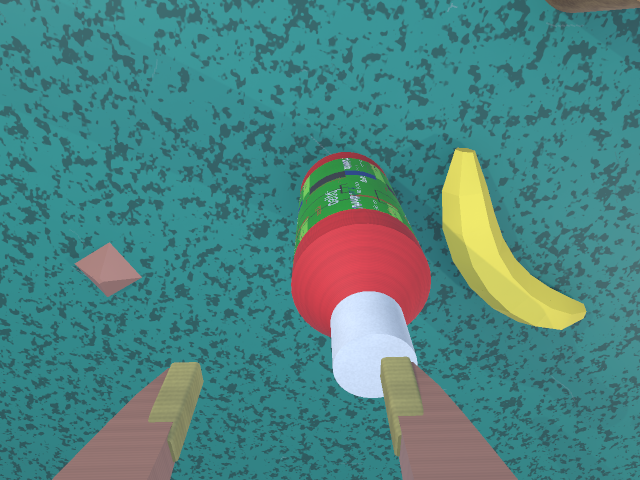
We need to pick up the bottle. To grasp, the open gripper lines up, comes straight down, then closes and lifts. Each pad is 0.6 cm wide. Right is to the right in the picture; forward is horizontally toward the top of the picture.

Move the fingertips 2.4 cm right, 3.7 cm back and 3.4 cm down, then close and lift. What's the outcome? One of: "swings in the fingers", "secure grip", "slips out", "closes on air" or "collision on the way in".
closes on air

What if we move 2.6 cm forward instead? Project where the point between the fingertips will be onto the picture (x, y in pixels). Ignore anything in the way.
(288, 294)

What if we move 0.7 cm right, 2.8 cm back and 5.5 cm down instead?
(314, 327)
